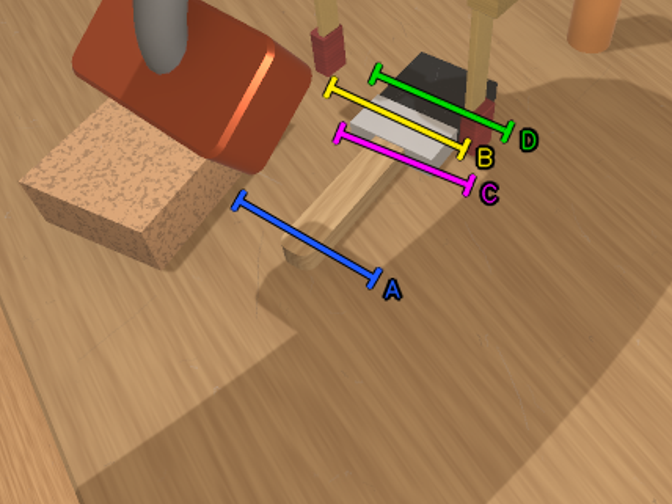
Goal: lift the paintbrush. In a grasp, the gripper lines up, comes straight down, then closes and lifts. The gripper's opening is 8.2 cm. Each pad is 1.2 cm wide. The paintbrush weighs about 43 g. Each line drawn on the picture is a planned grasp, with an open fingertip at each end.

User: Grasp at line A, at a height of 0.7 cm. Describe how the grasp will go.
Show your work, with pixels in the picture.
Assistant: Open fingertips: (238, 200) and (374, 278)
Way in: clear.
The fingers overlap it by 0.5 cm from their tips.
Width at the pads: 1.7 cm
Once gripped, the pads press on it head-on.
Weight: about 43 g
Center of mass: (399, 140), 7.9 cm horizontally from the middle of where it's gripped
The pads can hold that.
Answer: It's held firmly, and lifts cleanly.
